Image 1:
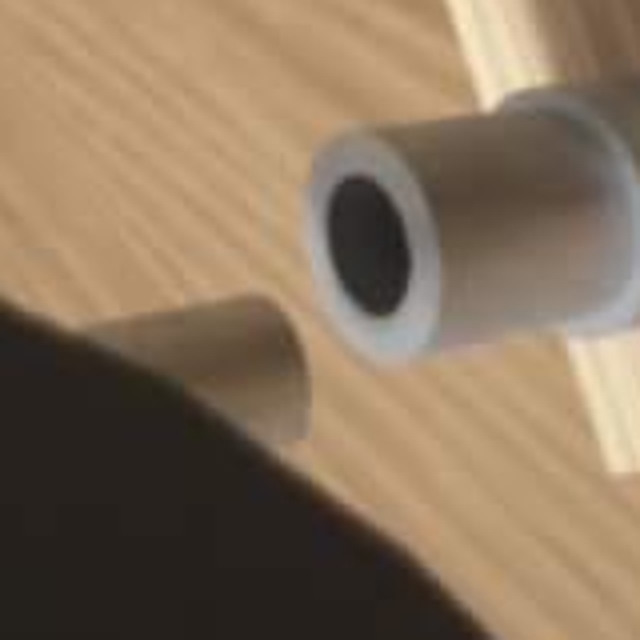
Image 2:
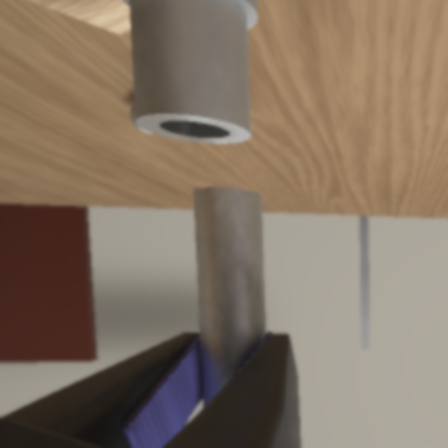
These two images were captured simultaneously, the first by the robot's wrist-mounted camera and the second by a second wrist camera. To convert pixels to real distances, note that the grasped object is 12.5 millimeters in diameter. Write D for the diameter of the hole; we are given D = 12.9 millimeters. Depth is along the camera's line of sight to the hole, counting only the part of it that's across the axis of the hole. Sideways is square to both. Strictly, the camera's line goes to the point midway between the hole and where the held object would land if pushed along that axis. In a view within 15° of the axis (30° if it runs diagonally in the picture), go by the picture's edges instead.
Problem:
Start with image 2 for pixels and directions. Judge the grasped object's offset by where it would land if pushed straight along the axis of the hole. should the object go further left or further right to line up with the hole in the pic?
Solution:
further left
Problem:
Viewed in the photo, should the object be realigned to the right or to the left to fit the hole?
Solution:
Left
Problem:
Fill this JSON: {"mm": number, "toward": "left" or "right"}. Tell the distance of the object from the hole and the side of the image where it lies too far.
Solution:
{"mm": 5.5, "toward": "right"}
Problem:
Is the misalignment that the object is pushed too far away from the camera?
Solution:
No
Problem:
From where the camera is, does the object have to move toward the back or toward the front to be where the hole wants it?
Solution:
back
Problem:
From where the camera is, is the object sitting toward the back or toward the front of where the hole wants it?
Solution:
front
